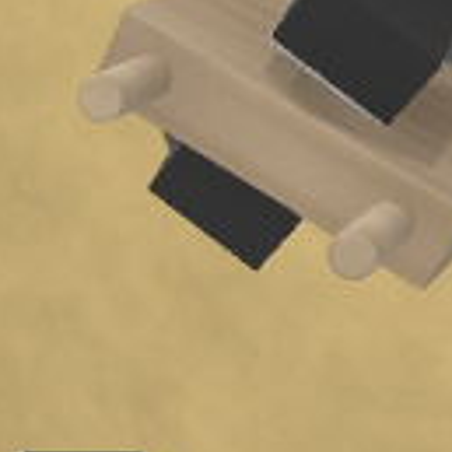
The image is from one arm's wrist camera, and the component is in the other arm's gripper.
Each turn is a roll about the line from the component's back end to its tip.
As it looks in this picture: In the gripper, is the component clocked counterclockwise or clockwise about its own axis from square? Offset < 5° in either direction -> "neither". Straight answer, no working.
counterclockwise
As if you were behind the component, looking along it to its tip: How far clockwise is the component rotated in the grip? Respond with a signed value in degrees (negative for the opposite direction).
12
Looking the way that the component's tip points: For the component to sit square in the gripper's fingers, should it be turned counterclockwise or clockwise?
counterclockwise
